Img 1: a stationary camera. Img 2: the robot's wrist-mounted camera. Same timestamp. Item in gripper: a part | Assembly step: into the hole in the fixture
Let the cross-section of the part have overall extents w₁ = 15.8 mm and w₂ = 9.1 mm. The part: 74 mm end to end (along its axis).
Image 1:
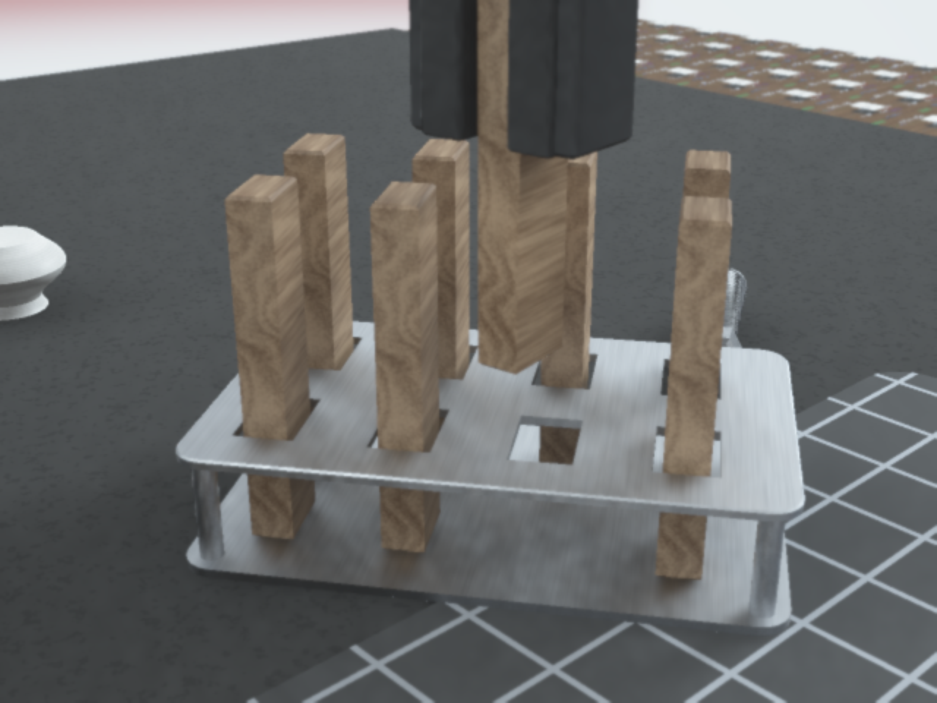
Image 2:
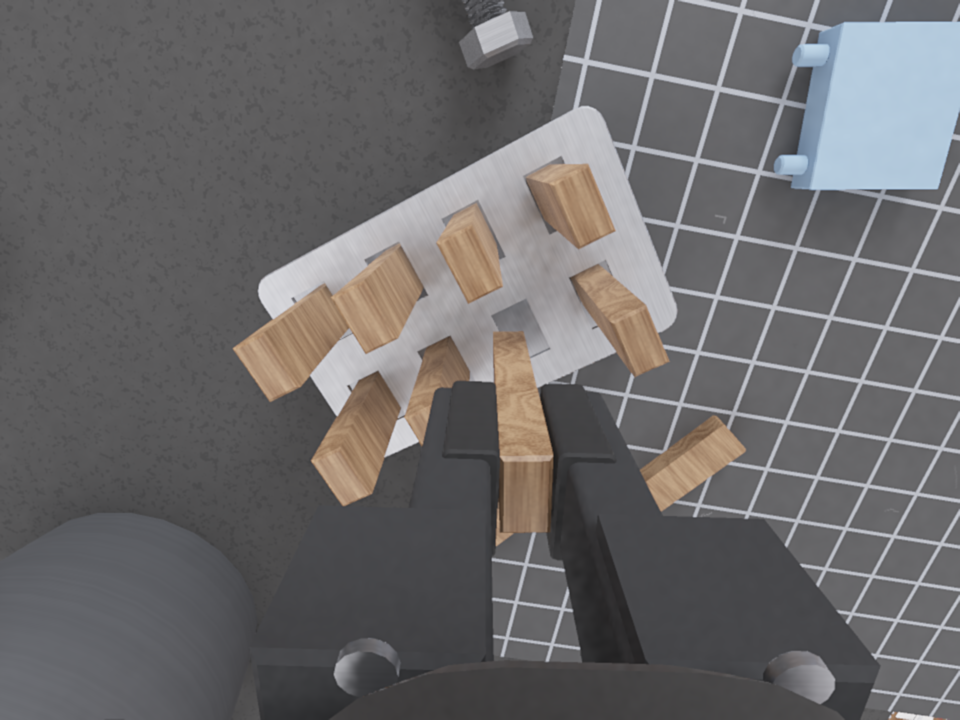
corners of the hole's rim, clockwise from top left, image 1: [521, 415], [582, 420], [572, 465], [506, 459]
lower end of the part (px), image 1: [520, 357]
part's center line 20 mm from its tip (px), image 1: [522, 260]
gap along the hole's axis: 17 mm

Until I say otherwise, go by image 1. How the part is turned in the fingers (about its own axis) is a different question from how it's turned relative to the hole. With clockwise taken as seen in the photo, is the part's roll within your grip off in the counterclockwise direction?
Yes

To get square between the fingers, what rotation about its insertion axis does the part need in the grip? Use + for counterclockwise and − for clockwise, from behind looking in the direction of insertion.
-3°
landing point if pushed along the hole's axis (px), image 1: [519, 436]
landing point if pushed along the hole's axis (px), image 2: [505, 338]

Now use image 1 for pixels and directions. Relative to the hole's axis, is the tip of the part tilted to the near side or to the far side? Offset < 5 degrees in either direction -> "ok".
ok
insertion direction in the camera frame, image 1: [0.00, 0.92, 0.40]
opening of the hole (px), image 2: [521, 332]
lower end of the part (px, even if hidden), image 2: [508, 355]
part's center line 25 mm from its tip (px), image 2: [512, 387]

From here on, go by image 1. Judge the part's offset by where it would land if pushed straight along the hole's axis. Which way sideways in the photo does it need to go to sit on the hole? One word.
right
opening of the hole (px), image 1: [545, 439]

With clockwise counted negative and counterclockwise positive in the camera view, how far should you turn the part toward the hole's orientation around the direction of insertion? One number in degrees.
+26°

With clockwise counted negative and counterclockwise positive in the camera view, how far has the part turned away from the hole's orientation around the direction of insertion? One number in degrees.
-26°
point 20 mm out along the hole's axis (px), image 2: [525, 352]
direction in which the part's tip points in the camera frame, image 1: [0.00, 0.92, 0.40]

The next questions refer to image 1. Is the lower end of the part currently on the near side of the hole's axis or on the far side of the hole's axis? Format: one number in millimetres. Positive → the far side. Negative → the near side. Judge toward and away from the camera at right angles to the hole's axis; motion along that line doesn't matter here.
1

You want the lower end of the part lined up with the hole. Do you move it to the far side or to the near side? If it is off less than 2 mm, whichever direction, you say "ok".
ok

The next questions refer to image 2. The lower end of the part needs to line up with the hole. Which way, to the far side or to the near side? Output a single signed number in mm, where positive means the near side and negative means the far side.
1
